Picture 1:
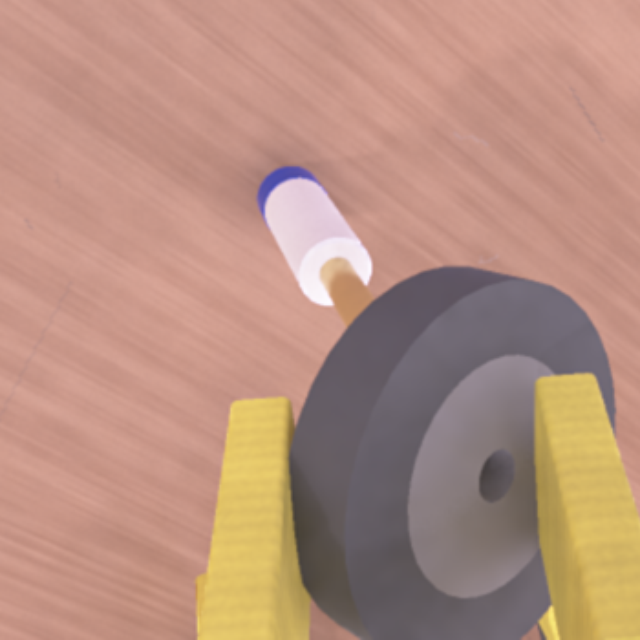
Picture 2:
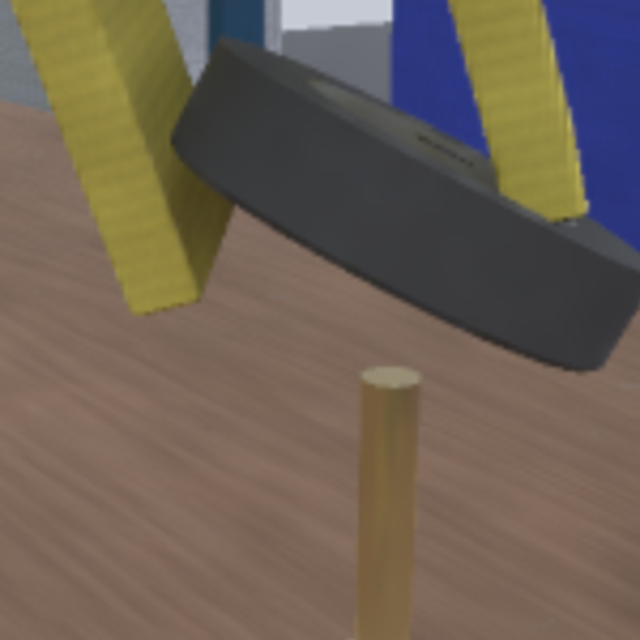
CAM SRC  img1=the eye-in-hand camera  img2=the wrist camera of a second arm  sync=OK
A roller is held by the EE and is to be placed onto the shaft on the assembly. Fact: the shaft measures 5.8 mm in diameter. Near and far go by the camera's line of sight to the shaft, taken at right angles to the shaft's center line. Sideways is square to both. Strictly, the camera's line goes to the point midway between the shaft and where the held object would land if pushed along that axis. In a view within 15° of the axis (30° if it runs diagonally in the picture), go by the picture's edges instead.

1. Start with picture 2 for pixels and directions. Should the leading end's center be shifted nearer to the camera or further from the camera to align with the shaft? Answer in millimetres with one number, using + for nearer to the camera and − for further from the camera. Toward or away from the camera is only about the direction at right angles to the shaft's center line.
-2.3
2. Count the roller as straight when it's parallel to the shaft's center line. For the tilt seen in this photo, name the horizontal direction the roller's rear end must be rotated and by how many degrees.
Left, 26.5°
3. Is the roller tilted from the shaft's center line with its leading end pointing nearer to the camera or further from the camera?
nearer
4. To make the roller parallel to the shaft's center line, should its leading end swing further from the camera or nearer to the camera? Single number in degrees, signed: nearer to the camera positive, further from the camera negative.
-6.3
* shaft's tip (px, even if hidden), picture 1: [398, 375]
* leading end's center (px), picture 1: [430, 448]
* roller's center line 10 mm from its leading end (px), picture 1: [492, 473]
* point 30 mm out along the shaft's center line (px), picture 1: [485, 517]
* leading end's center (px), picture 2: [387, 249]
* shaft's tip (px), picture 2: [391, 376]
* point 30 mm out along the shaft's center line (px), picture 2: [399, 72]
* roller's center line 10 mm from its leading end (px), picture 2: [439, 156]
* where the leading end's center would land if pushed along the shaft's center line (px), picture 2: [384, 384]
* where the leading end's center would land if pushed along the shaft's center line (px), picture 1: [396, 390]
